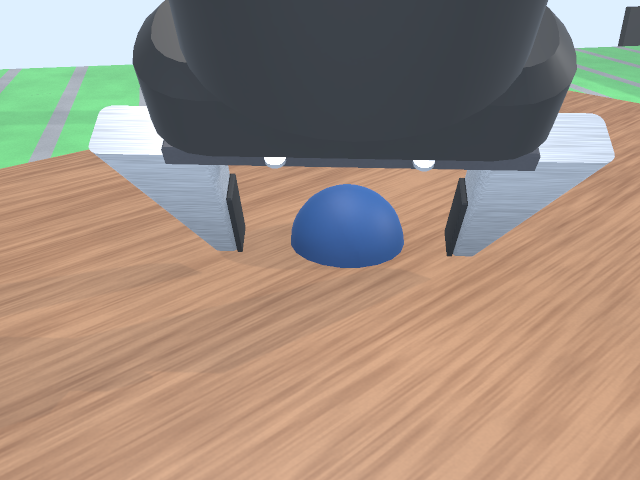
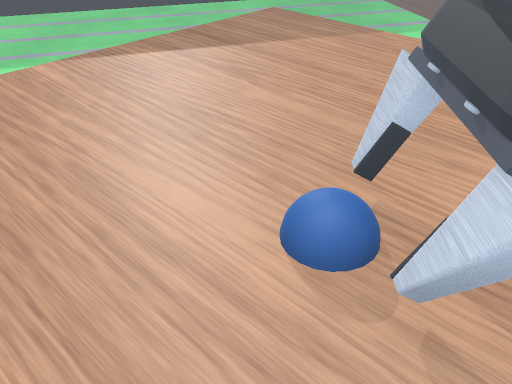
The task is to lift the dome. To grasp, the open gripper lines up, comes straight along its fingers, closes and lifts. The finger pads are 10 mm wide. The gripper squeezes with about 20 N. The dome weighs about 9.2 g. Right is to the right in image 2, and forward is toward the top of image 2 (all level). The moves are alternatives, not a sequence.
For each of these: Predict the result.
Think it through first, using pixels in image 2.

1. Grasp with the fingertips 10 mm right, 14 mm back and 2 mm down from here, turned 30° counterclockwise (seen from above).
Open fingertips: [355, 205] and [491, 307]
Their height above the table: 7 mm
Way in: a finger hits the dome at [352, 196].
Answer: A finger hits the dome on the way in.

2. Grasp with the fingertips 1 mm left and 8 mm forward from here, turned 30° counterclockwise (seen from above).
Open fingertips: [322, 174] and [434, 256]
Their height above the table: 8 mm
Way in: clear.
The fingers overlap it by 2 mm from their tips.
They only catch its edge, so the first finger pushes it aside.
Answer: A finger catches its edge, and pushes it aside.
